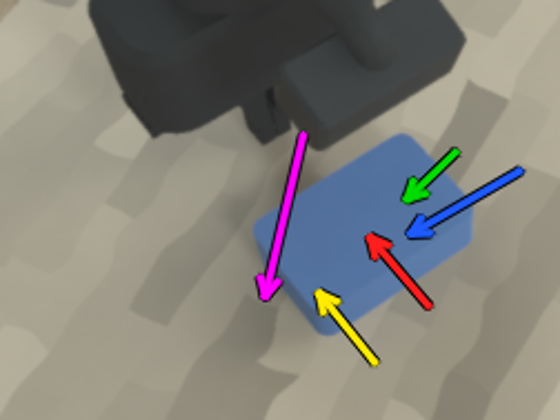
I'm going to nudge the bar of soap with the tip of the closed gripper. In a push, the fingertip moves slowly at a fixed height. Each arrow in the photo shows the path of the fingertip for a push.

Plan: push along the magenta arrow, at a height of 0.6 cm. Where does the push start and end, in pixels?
From [303, 135] to [265, 296]

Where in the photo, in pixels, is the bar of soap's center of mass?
[365, 232]

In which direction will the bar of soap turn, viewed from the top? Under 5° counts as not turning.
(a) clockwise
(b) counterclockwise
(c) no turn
b
